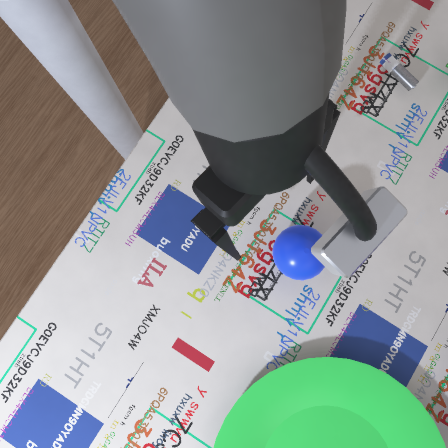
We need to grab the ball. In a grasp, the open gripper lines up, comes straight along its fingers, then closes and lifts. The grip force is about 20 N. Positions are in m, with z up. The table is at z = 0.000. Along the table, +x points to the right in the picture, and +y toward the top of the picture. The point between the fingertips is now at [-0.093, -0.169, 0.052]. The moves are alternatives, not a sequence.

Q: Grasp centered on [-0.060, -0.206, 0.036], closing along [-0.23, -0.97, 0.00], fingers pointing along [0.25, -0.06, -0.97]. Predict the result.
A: It's held firmly, and lifts cleanly.

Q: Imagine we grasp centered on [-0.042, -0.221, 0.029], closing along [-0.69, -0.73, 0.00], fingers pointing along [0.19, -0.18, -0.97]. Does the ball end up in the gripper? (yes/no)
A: no

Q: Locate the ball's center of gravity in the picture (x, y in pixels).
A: [300, 252]
